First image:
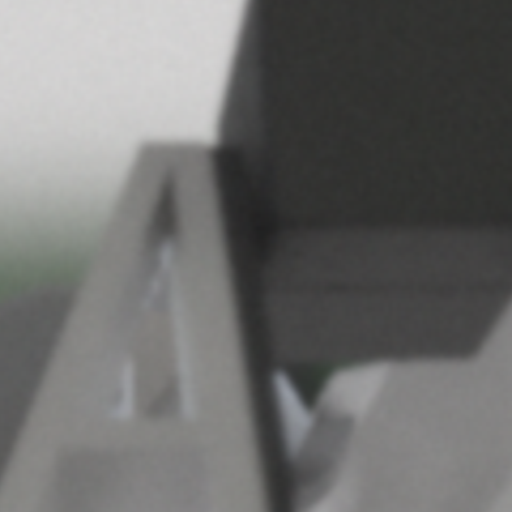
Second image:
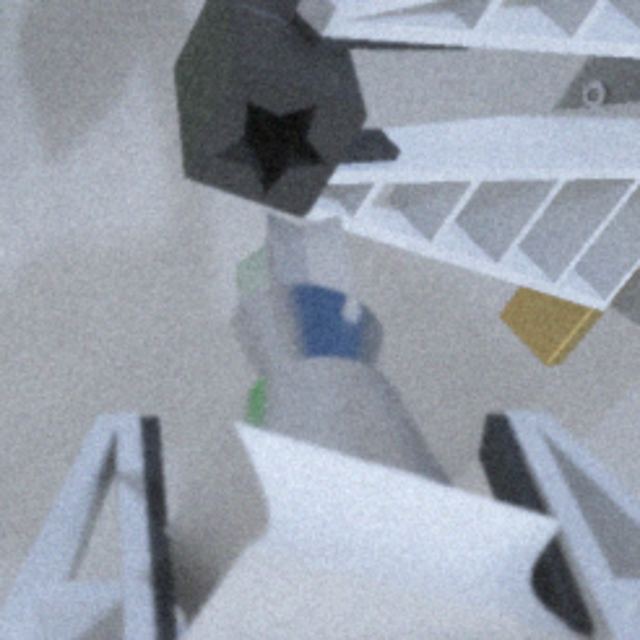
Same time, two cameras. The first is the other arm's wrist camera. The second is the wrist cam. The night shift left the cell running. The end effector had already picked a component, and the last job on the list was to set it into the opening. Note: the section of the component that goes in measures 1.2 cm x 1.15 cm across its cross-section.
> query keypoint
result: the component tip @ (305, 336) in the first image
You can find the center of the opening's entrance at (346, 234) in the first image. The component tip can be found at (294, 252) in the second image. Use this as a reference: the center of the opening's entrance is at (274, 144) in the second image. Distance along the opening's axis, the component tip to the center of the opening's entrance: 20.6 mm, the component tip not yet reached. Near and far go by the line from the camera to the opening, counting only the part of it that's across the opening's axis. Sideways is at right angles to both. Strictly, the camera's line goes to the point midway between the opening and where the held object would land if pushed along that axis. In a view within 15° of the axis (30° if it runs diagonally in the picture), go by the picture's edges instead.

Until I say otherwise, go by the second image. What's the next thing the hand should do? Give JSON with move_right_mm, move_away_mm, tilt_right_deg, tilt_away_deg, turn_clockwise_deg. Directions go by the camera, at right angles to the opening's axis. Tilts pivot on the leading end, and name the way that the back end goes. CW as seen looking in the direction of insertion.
{"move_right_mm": -0.1, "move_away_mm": -0.1, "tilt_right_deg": 0, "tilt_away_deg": 0, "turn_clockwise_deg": 0}
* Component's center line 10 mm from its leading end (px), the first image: (288, 376)
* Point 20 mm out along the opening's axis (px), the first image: (306, 331)
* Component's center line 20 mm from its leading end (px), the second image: (316, 379)
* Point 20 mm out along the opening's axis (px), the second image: (292, 249)
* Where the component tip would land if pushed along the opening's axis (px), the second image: (275, 145)
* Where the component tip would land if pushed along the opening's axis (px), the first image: (346, 236)
